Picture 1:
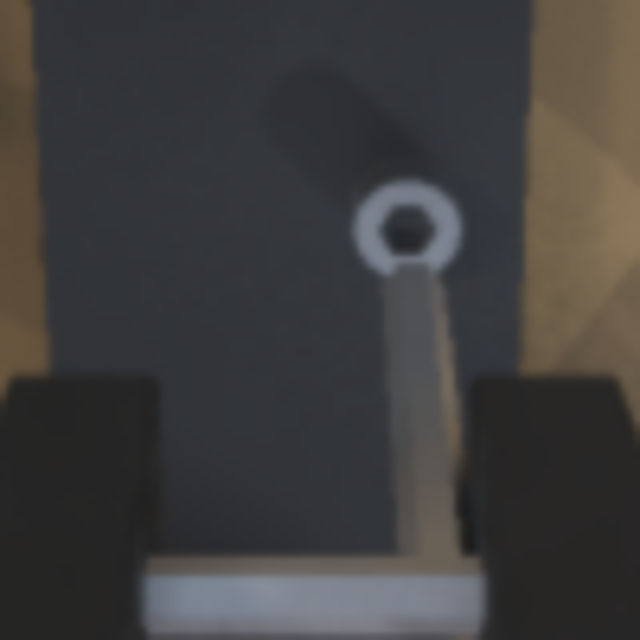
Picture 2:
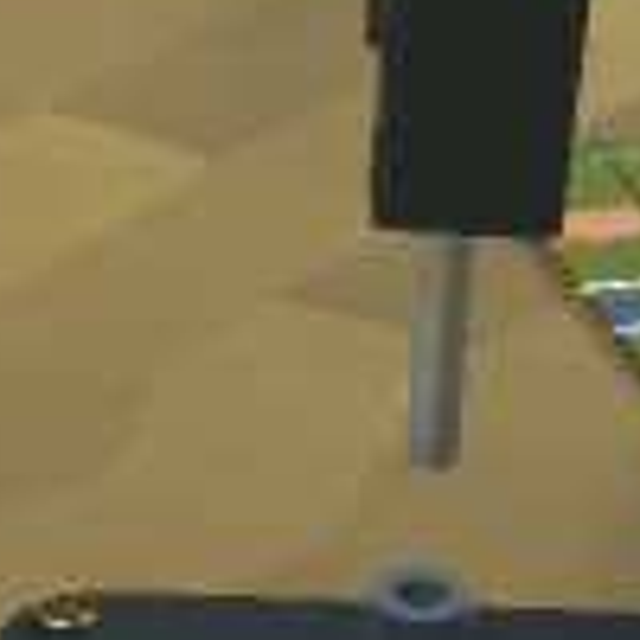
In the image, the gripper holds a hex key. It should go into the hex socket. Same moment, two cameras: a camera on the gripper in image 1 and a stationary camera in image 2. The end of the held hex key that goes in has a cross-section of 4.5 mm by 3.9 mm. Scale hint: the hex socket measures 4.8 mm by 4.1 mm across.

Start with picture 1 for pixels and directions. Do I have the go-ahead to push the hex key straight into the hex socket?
Yes. It's lined up and straight, so push it straight in.
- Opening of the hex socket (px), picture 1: (407, 231)
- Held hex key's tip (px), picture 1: (412, 285)
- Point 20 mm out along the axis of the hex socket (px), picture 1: (416, 332)
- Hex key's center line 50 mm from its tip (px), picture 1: (442, 613)
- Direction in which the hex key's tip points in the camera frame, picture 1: [0.00, -0.44, 0.90]
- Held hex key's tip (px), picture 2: (430, 460)
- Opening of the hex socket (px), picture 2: (420, 593)
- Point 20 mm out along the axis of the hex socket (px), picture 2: (438, 353)
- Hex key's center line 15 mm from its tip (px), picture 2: (443, 274)
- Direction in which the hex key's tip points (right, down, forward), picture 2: [-0.04, 0.80, 0.60]
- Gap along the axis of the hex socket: 11 mm
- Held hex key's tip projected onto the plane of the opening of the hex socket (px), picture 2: (420, 593)
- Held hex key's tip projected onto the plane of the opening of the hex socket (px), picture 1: (407, 230)
